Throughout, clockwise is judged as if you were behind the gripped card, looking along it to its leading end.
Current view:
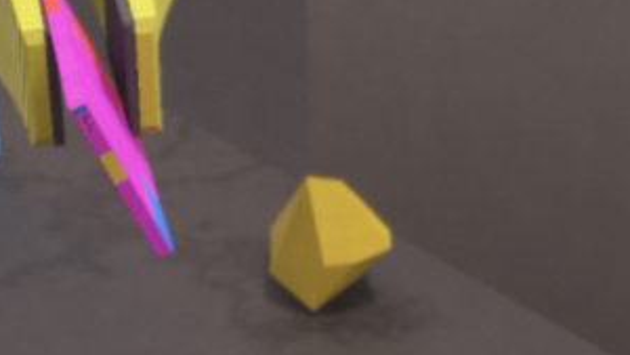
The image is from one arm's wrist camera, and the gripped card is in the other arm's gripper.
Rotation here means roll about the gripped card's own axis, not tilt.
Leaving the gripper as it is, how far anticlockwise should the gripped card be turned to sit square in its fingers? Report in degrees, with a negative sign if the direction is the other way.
+23
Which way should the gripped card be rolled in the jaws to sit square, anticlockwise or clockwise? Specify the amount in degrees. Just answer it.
23 degrees anticlockwise
